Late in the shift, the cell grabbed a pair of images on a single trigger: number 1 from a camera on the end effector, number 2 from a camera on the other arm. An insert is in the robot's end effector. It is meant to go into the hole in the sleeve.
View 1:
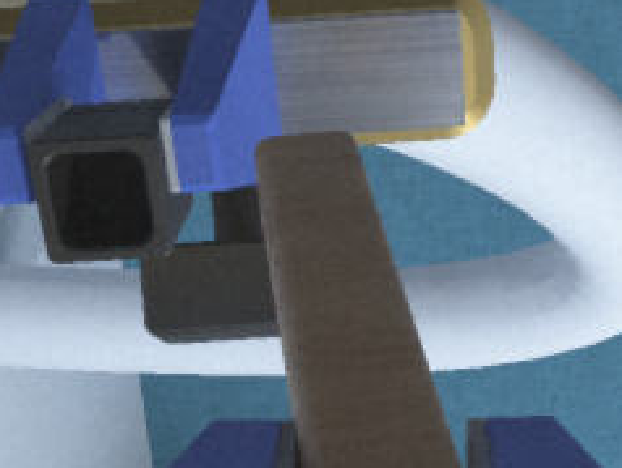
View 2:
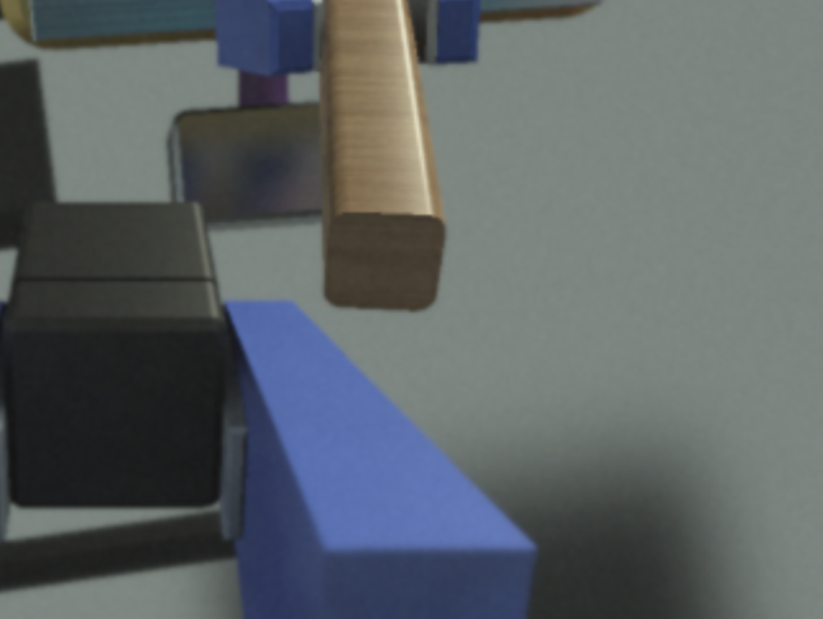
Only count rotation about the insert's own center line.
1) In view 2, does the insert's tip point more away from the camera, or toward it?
Toward
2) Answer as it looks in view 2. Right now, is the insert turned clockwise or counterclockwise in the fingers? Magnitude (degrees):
Clockwise, 2°
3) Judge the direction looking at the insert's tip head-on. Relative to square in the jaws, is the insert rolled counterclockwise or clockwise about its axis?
Clockwise
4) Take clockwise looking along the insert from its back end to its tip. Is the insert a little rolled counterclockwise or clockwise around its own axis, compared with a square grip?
Counterclockwise
